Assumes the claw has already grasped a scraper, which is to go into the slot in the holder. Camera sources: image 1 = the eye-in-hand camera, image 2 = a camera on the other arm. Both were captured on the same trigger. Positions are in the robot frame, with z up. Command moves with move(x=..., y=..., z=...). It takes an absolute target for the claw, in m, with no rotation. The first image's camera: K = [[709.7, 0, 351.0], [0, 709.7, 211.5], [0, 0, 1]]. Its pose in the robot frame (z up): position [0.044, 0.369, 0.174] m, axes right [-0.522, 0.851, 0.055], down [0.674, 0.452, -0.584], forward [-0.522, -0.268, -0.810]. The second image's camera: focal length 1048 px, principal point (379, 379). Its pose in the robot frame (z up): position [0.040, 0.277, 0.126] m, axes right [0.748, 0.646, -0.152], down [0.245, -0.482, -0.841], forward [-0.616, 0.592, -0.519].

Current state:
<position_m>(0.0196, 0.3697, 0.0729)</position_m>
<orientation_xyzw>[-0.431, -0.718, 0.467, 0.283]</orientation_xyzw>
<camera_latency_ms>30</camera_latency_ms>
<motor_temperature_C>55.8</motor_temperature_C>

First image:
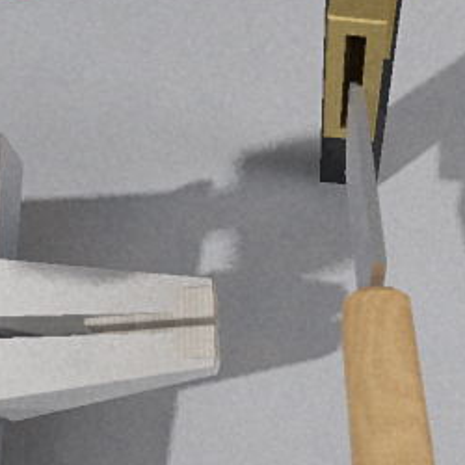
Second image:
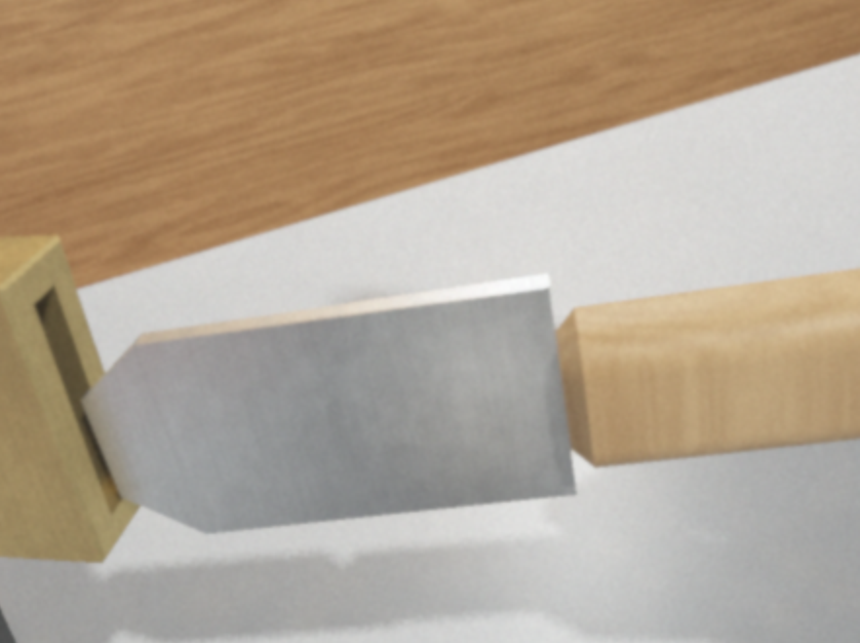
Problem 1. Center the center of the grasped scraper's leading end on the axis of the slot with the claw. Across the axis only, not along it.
move(x=0.0196, y=0.3697, z=0.0782)
